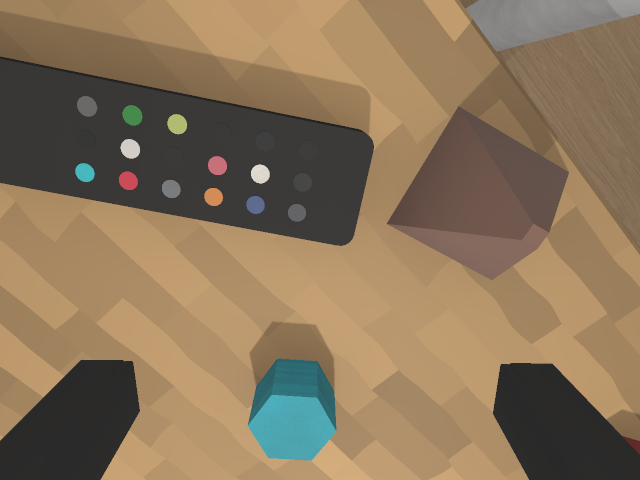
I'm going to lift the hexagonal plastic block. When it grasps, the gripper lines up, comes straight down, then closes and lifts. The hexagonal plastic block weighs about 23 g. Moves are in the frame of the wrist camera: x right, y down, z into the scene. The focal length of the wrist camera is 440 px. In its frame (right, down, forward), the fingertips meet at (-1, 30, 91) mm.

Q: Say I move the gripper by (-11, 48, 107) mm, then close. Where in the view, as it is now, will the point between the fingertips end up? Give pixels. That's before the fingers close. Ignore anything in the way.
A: (295, 414)

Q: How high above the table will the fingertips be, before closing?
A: 17 mm

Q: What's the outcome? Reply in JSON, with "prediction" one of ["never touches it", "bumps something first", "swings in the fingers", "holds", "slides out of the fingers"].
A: {"prediction": "holds"}
